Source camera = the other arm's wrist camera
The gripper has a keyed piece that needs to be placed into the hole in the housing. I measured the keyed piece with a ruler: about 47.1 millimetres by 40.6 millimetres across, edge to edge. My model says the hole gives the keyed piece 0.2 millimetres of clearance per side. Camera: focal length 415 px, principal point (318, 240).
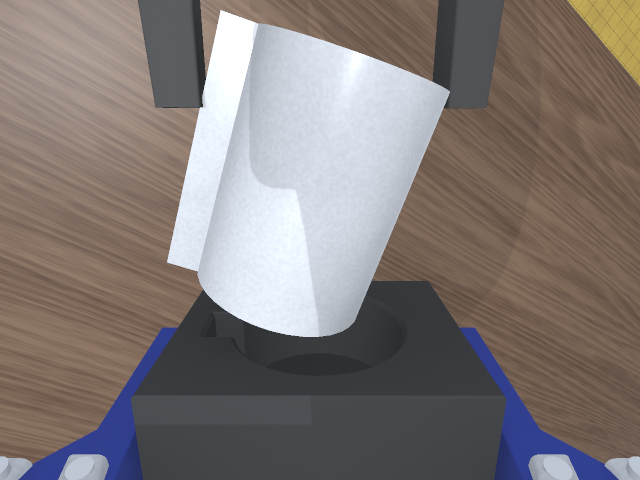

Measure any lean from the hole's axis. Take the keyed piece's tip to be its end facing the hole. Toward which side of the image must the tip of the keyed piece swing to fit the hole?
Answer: Right

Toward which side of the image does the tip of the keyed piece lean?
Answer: Left

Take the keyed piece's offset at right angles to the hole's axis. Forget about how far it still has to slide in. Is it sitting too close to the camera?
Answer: No

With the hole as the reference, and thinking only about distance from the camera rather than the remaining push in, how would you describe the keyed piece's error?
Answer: Further from the camera than the target

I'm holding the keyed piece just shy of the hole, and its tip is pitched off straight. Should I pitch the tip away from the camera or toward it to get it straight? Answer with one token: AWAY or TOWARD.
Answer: TOWARD
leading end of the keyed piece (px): (280, 285)
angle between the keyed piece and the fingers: 19°
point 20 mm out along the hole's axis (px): (318, 246)
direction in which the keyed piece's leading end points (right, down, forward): [-0.31, 0.89, 0.34]
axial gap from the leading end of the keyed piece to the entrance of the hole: 8.9 mm
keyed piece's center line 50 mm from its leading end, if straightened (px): (274, 69)
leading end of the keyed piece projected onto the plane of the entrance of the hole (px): (281, 317)
